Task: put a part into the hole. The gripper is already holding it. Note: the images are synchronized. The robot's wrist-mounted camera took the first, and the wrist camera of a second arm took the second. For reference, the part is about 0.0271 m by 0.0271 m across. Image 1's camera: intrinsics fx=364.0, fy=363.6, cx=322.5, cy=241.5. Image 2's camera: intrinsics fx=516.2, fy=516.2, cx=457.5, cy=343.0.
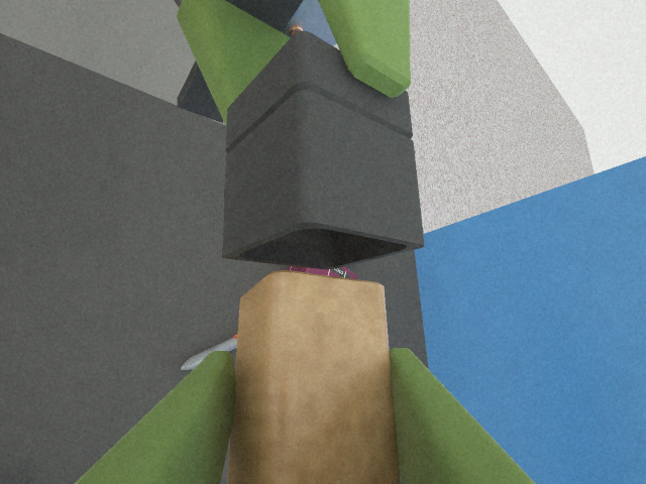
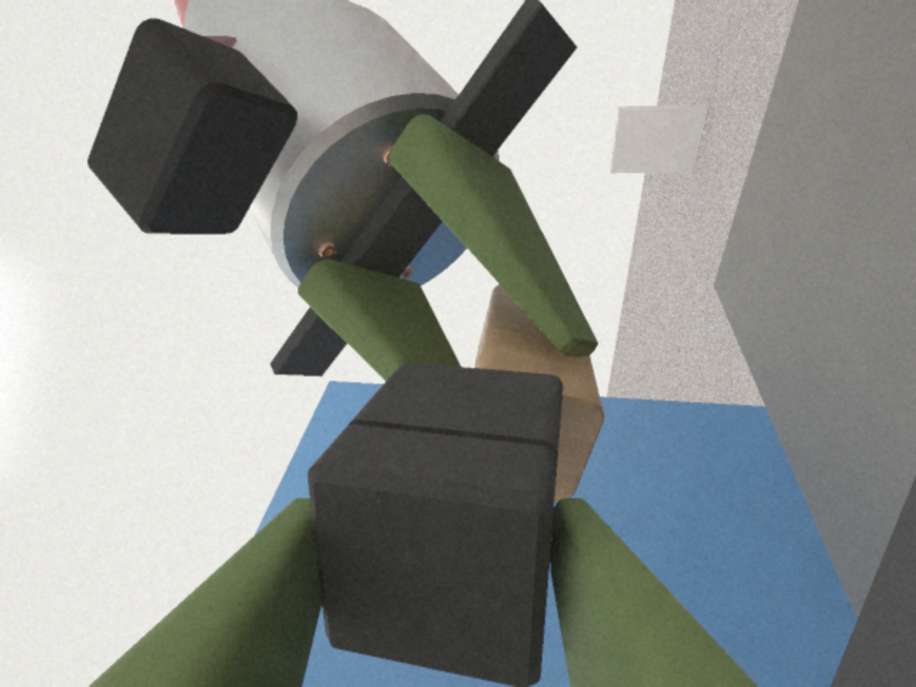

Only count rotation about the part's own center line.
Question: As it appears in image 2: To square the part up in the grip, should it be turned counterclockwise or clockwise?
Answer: clockwise
